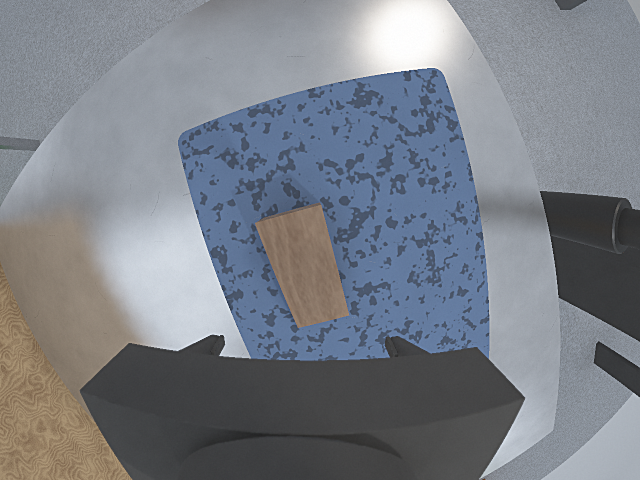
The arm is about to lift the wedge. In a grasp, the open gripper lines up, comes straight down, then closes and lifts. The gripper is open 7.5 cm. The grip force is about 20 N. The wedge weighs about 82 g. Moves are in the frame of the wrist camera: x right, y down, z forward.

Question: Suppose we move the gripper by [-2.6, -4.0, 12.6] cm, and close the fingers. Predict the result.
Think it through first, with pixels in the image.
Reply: Open fingertips: [242, 247] and [324, 248]
Their height above the table: 1.0 cm
Way in: a finger hits the wedge at [326, 250].
Answer: A finger hits the wedge on the way in.

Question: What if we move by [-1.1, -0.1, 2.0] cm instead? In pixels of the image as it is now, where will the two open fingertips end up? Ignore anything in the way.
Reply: [218, 323] and [357, 326]

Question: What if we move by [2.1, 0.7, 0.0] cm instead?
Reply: [269, 355] and [426, 350]
